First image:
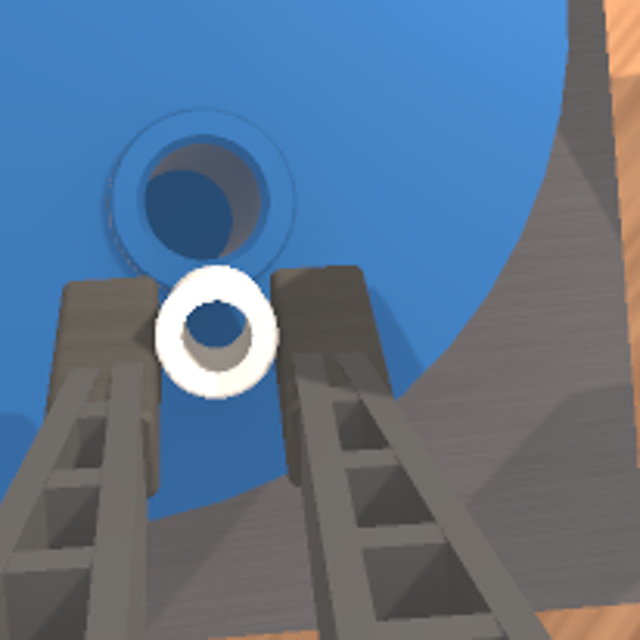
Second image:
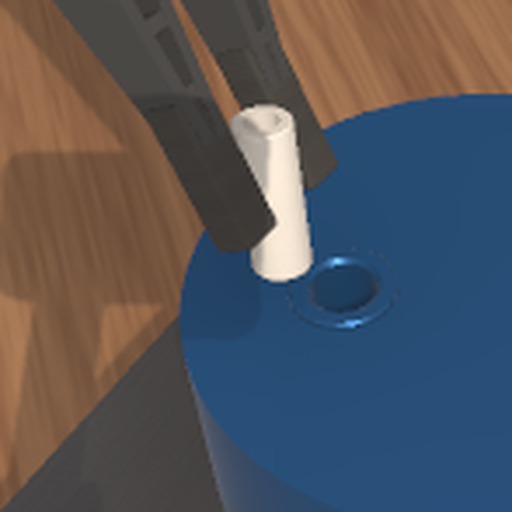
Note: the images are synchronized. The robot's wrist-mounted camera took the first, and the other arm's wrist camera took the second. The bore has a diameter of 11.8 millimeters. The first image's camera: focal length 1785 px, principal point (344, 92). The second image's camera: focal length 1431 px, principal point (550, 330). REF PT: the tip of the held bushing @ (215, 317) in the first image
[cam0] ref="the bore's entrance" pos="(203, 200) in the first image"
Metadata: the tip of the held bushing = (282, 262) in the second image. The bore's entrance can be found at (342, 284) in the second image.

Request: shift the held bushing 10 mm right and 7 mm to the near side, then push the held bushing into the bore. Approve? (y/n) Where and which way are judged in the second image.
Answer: No. Swing the held bushing's back end 7.4° to the near side, pivoting on its leading end. Then make that move, and push it straight in.
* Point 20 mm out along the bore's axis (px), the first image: (225, 181)
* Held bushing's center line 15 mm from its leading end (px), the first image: (216, 326)
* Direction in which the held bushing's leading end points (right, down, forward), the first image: [-0.07, 0.07, 0.99]
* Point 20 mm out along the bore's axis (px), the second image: (332, 198)
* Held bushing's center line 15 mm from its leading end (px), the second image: (271, 190)
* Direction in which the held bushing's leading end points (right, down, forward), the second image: [0.00, 0.76, 0.64]
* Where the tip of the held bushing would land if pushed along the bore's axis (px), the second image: (283, 265)
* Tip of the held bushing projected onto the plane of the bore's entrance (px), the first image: (214, 318)
